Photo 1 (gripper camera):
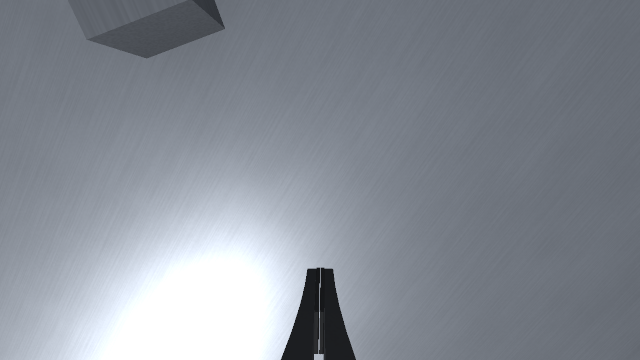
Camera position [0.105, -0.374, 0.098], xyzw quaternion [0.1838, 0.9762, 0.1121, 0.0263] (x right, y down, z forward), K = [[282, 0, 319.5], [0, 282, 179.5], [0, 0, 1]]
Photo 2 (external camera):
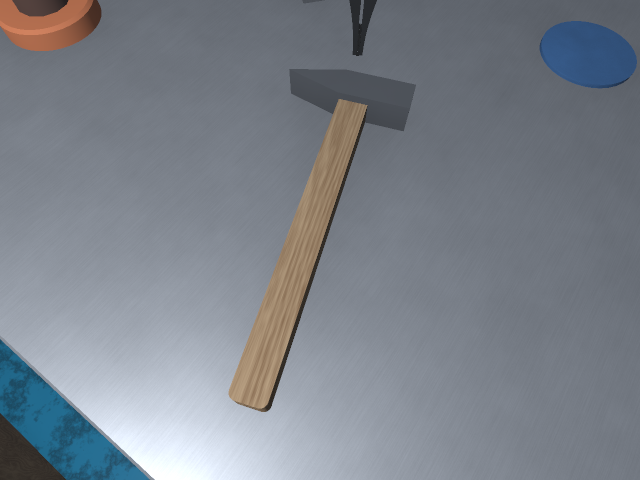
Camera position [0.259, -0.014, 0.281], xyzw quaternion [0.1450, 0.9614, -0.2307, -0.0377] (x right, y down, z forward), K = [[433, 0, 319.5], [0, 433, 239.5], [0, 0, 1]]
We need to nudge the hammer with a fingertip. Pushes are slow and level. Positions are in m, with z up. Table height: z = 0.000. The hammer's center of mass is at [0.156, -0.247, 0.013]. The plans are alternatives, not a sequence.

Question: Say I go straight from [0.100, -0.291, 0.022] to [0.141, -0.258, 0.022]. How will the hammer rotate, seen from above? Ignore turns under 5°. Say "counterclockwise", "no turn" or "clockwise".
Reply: no turn

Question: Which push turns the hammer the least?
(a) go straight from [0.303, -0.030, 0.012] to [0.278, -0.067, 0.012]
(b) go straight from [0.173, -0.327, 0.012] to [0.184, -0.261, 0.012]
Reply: (a)

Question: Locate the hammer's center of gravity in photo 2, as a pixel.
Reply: [354, 113]

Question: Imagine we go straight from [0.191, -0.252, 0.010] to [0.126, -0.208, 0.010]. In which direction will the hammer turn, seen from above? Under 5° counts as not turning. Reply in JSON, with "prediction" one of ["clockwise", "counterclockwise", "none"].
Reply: {"prediction": "counterclockwise"}

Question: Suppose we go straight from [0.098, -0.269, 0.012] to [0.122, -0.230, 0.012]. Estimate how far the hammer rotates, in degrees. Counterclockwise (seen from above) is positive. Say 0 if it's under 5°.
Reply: -28

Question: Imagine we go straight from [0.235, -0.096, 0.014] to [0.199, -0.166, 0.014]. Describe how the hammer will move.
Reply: It slides along with almost no turn.

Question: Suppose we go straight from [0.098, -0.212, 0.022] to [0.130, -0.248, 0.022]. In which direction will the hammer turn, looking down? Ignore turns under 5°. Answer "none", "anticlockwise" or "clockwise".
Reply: anticlockwise

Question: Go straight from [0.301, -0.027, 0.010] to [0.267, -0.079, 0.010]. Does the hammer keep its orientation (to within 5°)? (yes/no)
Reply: yes

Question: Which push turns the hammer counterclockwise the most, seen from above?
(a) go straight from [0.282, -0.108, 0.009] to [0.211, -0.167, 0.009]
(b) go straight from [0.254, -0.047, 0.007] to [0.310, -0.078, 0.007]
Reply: (a)

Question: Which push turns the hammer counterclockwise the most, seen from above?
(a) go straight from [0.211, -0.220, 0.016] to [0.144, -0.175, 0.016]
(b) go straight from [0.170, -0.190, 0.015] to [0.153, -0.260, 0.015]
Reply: (a)
